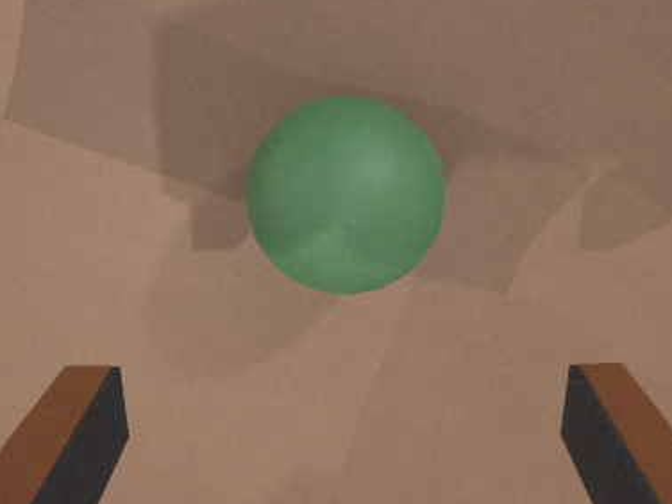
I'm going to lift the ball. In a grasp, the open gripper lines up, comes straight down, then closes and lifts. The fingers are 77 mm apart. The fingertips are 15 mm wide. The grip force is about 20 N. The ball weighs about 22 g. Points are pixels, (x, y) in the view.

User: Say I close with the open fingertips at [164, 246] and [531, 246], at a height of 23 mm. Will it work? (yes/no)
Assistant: yes
